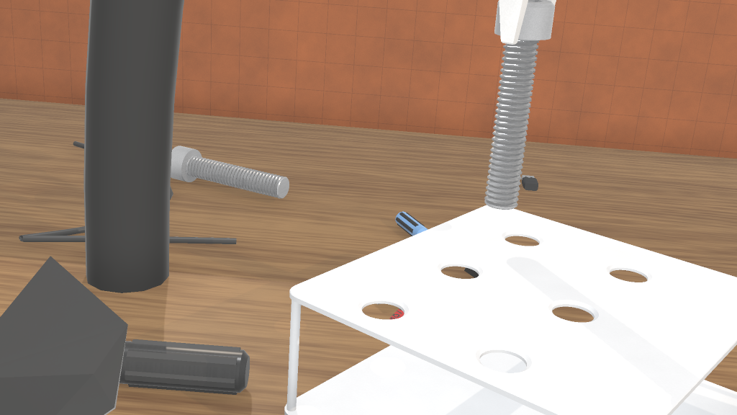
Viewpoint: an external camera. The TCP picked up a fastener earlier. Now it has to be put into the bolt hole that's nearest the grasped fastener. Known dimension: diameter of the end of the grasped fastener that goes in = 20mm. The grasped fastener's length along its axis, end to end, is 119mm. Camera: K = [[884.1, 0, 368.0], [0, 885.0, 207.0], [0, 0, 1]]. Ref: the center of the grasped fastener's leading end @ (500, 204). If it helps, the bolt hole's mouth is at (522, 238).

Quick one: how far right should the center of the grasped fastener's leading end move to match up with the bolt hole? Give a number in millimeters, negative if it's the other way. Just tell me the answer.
15.5
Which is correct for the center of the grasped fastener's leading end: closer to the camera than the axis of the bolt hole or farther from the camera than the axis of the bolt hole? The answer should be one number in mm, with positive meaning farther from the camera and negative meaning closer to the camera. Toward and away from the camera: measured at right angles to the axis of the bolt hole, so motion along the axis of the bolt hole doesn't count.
-13.7
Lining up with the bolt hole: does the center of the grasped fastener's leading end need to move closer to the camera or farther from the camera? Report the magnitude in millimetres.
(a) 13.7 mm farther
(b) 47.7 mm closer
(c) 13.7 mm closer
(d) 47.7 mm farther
a
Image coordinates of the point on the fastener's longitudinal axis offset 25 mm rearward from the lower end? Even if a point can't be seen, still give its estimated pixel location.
(505, 163)
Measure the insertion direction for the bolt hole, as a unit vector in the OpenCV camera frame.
[-0.07, 0.94, 0.34]
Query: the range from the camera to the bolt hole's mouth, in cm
54.9 cm
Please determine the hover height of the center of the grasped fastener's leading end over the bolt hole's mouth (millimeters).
24.5
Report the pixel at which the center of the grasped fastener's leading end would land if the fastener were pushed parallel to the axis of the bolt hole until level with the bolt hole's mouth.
(495, 242)
